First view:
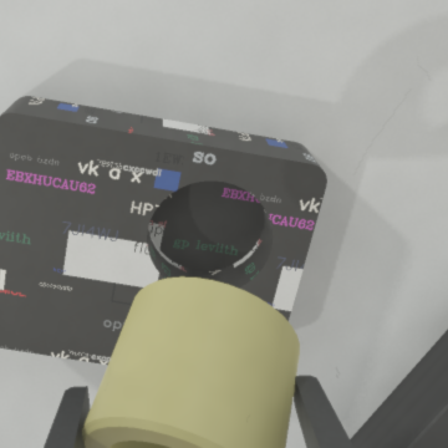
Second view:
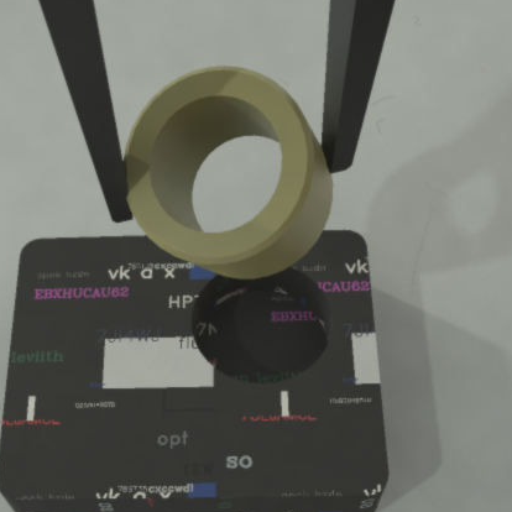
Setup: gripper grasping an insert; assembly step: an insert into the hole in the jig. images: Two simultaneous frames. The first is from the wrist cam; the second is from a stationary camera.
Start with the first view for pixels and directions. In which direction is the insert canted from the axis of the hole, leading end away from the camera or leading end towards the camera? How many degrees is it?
towards, 22°
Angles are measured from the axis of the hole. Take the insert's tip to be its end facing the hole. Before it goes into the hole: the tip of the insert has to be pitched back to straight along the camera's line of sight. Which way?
Away from the lens
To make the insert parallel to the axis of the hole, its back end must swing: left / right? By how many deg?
right, 21°
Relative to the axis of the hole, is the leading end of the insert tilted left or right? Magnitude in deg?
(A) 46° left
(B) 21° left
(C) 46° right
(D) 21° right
D
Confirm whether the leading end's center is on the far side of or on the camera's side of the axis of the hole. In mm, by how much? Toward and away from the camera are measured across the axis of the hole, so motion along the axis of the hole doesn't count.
camera's side, 3.0 mm
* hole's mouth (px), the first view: (209, 239)
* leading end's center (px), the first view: (213, 331)
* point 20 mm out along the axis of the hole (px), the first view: (216, 279)
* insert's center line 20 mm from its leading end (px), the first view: (184, 436)
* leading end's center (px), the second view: (248, 194)
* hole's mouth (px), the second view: (261, 320)
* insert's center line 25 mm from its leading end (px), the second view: (216, 166)
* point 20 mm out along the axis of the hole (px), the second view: (262, 272)
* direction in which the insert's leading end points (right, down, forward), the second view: [0.27, -0.02, 0.96]
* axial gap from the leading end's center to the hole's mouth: 43.9 mm
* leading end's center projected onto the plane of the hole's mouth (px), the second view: (247, 313)
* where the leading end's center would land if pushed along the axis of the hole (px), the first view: (199, 230)
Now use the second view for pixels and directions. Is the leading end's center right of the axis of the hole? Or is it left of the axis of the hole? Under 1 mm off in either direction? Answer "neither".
left
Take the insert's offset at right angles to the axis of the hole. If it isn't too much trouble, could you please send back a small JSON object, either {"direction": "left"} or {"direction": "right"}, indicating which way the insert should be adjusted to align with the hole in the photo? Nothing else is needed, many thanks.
{"direction": "right"}
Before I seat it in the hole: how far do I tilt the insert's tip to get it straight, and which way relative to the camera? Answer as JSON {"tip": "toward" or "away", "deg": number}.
{"tip": "toward", "deg": 28}
